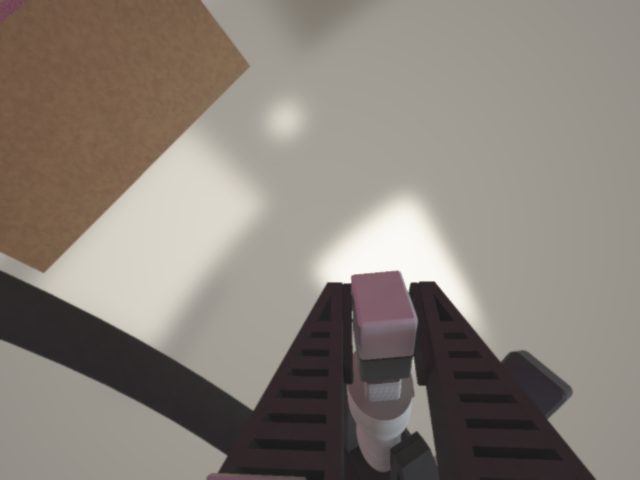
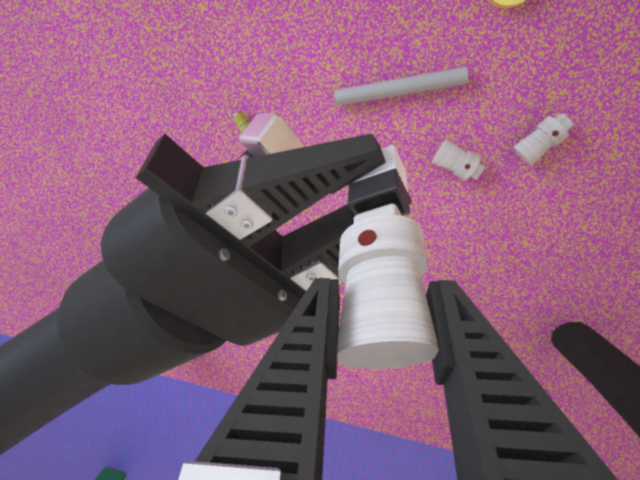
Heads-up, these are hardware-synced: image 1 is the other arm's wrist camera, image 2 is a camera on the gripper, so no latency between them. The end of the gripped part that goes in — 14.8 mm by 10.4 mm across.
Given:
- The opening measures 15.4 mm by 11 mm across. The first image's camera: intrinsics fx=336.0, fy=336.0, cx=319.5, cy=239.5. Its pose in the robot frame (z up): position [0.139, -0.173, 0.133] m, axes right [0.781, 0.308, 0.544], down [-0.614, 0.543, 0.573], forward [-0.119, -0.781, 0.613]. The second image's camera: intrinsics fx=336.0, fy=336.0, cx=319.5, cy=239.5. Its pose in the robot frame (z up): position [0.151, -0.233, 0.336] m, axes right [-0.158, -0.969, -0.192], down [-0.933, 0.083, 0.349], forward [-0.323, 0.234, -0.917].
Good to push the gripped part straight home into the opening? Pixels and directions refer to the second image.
Yes. It's lined up and straight, so slide it straight in.

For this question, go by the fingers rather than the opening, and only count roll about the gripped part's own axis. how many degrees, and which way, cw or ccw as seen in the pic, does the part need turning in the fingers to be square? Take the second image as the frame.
25° cw

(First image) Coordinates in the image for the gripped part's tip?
(379, 361)

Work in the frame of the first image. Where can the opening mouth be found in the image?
(379, 352)

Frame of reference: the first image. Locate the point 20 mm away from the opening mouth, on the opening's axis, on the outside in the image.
(378, 388)

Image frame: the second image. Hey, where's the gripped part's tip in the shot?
(379, 219)

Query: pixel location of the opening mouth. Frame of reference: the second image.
(379, 208)

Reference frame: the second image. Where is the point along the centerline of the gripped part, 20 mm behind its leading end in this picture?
(381, 267)

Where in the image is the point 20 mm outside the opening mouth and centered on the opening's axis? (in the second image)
(380, 254)

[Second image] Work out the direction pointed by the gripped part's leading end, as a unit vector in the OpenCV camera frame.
[0.09, -0.76, 0.65]

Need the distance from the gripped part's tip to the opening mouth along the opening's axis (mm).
5

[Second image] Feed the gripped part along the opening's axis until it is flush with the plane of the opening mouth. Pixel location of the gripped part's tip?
(379, 209)

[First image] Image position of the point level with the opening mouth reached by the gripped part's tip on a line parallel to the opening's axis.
(379, 352)
